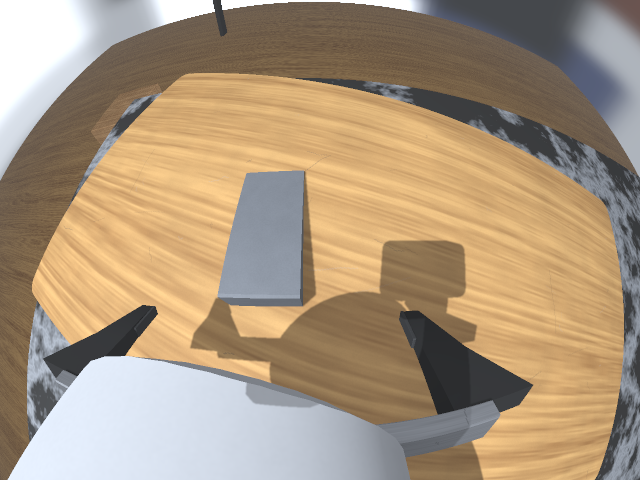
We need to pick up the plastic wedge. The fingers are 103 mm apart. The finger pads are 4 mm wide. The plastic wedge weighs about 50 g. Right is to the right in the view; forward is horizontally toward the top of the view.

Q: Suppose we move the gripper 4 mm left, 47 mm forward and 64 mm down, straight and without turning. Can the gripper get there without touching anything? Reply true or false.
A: false
